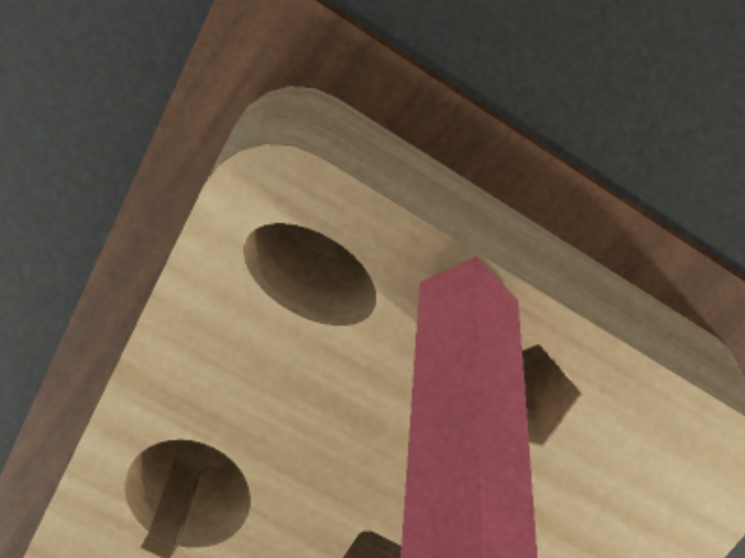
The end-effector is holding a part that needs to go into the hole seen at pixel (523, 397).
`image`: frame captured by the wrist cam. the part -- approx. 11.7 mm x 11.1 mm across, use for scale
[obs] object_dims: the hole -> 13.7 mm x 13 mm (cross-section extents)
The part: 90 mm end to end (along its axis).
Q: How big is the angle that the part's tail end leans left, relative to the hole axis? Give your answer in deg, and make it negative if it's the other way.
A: +1
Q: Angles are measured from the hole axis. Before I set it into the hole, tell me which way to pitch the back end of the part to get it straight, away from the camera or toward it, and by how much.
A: Toward the camera by 3°
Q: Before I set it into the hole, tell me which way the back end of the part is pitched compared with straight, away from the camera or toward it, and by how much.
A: Away from the camera by 3°
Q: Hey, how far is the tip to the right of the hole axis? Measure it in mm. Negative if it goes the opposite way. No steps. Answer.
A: -5.8
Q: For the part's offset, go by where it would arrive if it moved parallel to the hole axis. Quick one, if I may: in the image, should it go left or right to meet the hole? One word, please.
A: right
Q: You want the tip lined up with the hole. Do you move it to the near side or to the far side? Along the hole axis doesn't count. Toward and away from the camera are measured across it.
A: far side
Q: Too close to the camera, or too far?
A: Too close.
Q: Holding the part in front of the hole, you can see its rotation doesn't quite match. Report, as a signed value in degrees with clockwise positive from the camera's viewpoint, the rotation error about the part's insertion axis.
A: -3 degrees
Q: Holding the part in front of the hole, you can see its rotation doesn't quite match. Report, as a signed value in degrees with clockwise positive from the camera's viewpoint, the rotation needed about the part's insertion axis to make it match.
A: +3 degrees
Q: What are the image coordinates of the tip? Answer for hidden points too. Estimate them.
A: (465, 305)
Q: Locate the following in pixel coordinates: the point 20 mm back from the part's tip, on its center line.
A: (465, 390)
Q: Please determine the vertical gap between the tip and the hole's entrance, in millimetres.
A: 1.9
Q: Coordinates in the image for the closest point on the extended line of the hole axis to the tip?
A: (523, 404)
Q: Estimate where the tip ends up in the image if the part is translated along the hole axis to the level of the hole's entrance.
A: (465, 299)
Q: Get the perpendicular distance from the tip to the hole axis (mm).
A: 14.5
